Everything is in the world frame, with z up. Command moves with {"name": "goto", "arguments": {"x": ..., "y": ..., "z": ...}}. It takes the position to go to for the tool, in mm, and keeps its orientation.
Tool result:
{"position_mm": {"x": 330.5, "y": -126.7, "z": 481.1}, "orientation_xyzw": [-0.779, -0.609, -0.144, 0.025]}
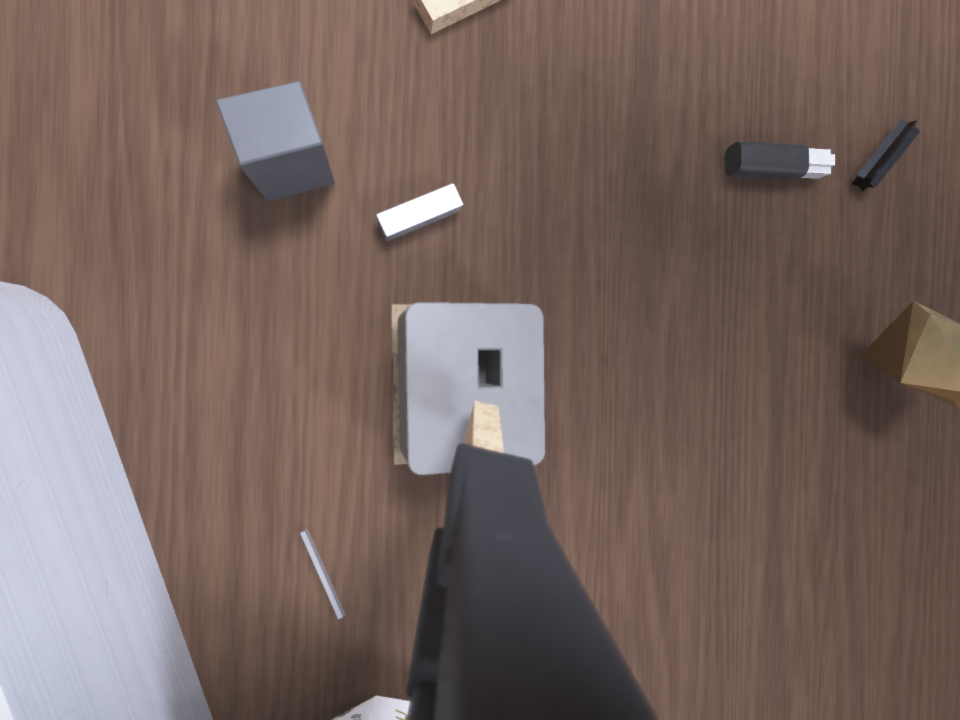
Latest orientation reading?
[-0.779, -0.609, -0.144, 0.025]

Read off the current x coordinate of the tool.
330.5 mm
